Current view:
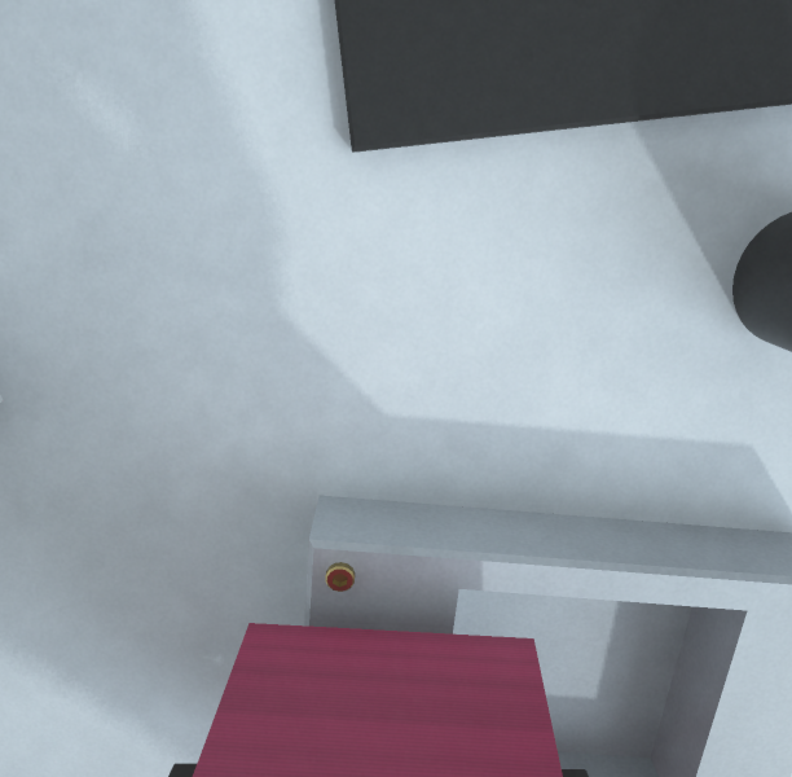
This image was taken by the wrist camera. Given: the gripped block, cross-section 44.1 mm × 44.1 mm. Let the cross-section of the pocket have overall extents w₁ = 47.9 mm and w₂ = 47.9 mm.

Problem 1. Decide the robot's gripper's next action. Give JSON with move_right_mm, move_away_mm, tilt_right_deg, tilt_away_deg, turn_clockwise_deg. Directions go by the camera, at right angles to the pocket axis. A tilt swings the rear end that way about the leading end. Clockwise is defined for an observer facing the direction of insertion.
{"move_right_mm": 32.5, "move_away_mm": 7.1, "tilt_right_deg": 4, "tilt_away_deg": -4, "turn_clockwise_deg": 4}

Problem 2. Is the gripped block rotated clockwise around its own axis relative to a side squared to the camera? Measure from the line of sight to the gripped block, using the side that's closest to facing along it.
No
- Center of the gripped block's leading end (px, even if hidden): (388, 729)
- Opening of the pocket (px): (578, 715)
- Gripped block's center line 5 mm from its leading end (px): (386, 756)
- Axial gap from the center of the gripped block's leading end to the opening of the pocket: 3.9 mm
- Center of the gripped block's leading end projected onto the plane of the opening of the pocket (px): (388, 711)
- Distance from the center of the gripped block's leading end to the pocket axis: 33.3 mm
